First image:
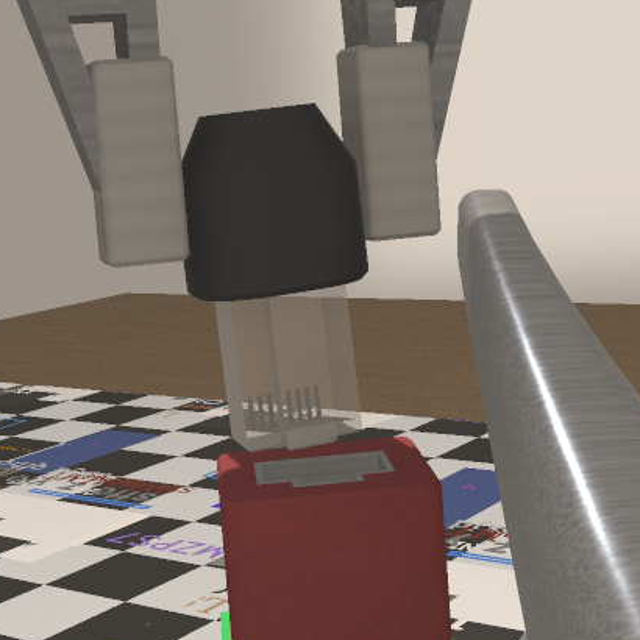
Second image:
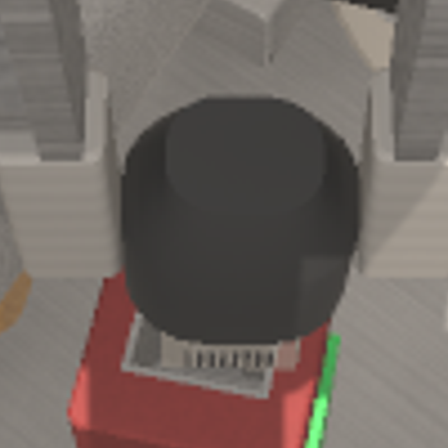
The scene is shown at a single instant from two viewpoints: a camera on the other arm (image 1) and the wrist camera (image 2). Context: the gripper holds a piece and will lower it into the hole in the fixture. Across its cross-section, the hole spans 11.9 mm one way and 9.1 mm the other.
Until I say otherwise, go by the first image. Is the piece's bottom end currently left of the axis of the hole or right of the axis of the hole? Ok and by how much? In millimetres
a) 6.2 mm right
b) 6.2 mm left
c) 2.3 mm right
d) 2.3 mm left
d

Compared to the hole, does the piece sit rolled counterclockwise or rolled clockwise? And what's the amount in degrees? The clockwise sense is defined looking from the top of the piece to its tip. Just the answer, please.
counterclockwise, 12 degrees

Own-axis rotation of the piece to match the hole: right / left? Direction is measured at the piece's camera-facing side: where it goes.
left

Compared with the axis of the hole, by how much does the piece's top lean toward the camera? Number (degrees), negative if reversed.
0
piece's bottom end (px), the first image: (296, 436)
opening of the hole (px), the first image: (322, 467)
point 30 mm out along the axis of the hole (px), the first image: (298, 164)
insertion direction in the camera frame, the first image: [0.08, 0.99, 0.13]
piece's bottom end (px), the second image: (228, 334)
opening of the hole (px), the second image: (204, 342)
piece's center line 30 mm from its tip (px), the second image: (243, 169)
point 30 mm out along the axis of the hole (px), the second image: (196, 179)
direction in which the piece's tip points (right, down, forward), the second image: [-0.04, 0.37, 0.93]
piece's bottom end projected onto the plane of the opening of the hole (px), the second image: (228, 348)
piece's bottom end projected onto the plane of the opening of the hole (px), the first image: (299, 469)
